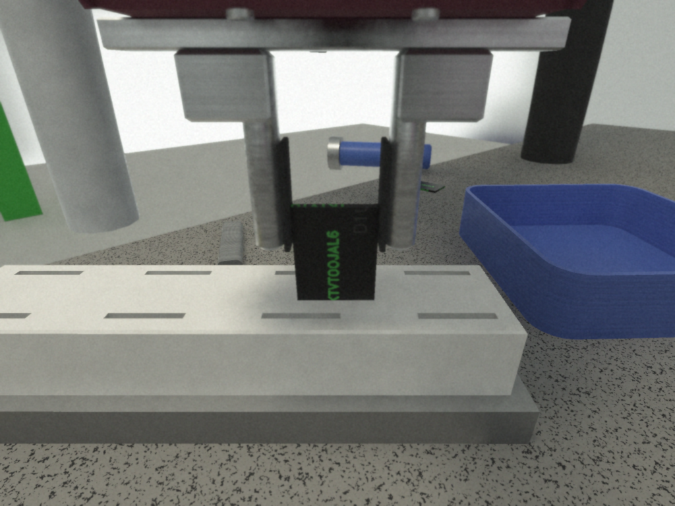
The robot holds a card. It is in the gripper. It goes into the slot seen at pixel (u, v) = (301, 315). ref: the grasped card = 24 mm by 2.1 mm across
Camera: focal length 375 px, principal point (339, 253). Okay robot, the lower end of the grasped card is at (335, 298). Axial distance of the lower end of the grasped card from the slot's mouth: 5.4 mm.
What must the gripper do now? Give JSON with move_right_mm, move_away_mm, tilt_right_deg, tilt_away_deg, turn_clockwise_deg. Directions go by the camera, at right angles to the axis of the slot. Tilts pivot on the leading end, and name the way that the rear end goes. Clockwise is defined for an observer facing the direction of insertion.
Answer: {"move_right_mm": -11.1, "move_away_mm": -0.8, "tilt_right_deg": 1, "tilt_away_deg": 5, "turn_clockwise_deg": 0}
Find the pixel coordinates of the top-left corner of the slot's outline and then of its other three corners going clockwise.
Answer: (262, 312), (340, 312), (340, 318), (260, 318)
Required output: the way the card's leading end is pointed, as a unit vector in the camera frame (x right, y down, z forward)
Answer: [0.00, 0.85, 0.53]
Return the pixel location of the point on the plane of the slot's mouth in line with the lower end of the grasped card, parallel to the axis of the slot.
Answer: (336, 312)
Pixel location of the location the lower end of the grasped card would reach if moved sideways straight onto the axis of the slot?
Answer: (300, 301)
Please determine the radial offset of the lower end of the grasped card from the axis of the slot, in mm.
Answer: 11
